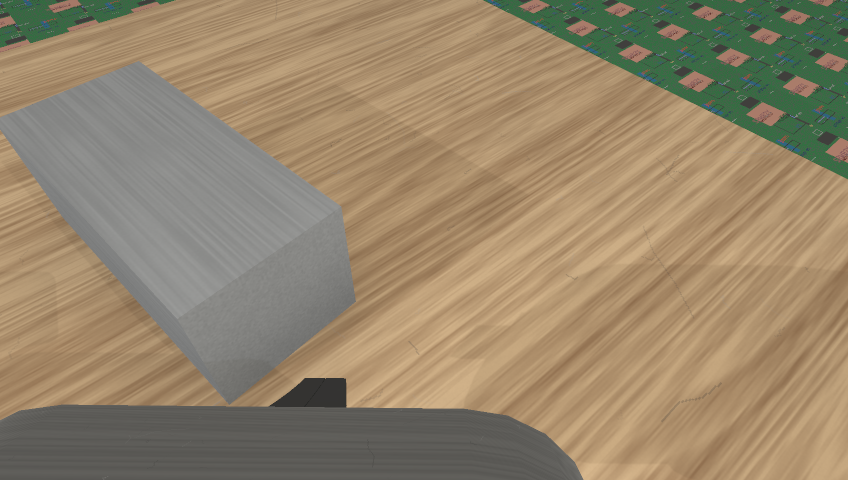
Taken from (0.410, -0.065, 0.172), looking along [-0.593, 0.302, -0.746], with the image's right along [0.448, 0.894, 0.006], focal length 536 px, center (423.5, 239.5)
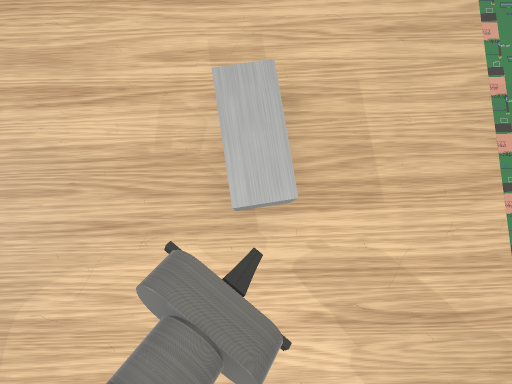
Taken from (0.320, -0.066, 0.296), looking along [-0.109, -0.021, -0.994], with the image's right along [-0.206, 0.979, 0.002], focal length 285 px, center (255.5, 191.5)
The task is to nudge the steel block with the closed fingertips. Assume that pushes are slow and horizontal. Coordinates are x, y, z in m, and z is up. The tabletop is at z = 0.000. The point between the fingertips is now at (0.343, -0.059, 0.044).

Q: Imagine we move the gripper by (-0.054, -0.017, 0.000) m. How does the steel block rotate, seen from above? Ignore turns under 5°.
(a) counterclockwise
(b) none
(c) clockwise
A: b

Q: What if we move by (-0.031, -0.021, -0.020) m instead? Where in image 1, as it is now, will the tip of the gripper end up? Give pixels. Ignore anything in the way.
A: (234, 363)

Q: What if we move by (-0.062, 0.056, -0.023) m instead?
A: (415, 223)
